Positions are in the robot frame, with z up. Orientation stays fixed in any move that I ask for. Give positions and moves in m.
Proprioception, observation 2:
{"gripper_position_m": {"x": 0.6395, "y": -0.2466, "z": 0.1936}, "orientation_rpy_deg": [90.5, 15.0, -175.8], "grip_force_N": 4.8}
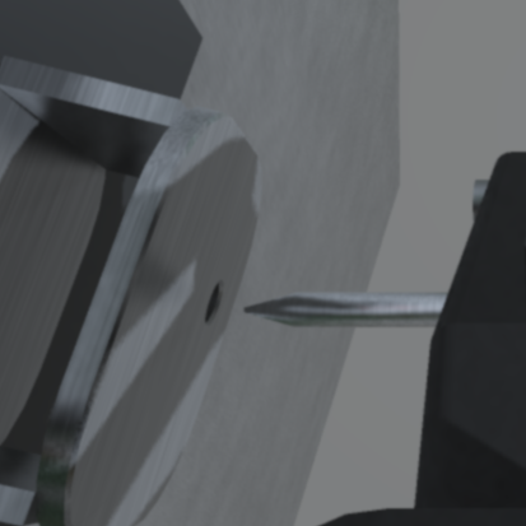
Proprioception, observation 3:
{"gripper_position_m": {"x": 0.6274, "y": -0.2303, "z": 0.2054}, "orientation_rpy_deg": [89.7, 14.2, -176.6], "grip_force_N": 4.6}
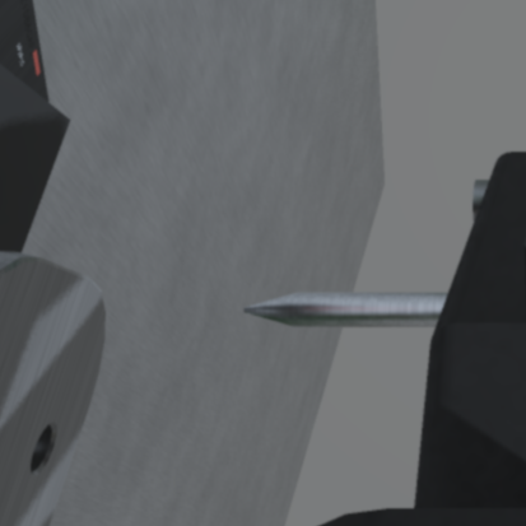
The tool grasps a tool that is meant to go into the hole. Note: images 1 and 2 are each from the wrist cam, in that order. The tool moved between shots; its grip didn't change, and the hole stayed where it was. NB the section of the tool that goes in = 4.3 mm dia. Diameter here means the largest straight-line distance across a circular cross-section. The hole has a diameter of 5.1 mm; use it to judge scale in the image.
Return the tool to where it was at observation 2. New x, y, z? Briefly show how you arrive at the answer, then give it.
Now at {"x": 0.6274, "y": -0.2303, "z": 0.2054}
Move by {"x": 0.0121, "y": -0.0163, "z": -0.0118}
x: 0.6274 + 0.0121 = 0.6395
y: -0.2303 - 0.0163 = -0.2466
z: 0.2054 - 0.0118 = 0.1936
=> {"x": 0.6395, "y": -0.2466, "z": 0.1936}
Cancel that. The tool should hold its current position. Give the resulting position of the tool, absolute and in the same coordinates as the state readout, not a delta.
{"x": 0.6274, "y": -0.2303, "z": 0.2054}
